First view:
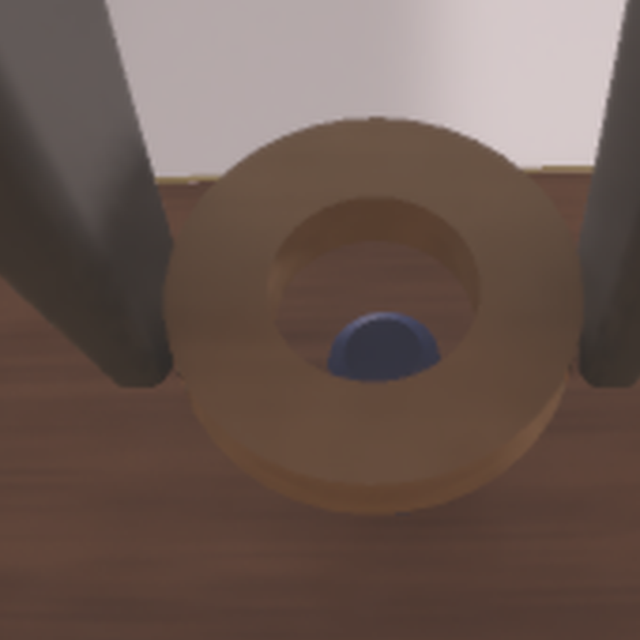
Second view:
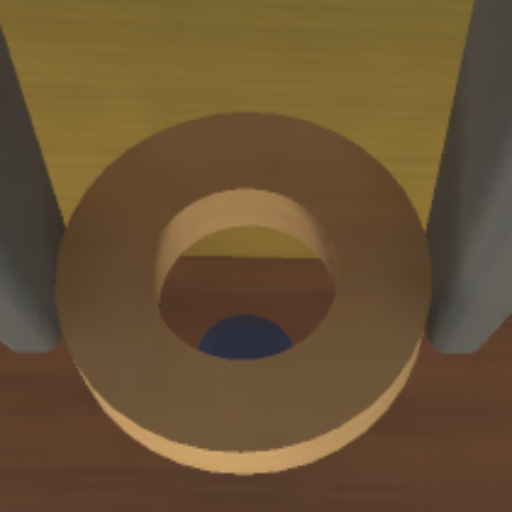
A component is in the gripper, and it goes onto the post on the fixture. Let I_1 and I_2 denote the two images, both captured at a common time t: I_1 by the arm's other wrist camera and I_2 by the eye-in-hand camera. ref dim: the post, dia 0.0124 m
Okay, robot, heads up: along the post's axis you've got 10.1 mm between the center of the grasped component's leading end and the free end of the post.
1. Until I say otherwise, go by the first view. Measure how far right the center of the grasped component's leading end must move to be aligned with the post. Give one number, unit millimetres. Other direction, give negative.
0.5
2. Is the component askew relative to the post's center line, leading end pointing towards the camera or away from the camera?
Away
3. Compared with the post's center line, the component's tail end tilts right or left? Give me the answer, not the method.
Right
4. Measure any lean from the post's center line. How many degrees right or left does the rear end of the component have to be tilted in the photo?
3° left.
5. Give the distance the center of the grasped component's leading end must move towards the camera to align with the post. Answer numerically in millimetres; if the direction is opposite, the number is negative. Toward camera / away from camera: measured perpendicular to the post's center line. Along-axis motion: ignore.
-2.7
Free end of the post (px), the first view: x=382, y=351
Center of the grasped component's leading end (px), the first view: x=374, y=326
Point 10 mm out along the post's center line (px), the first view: x=376, y=303
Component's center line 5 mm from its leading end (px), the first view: x=374, y=302
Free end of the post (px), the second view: x=246, y=356
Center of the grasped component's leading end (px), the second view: x=247, y=304
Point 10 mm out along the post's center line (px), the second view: x=246, y=327
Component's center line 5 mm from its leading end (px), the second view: x=245, y=285
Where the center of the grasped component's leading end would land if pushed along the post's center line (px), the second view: x=246, y=334
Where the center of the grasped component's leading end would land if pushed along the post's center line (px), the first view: x=381, y=373
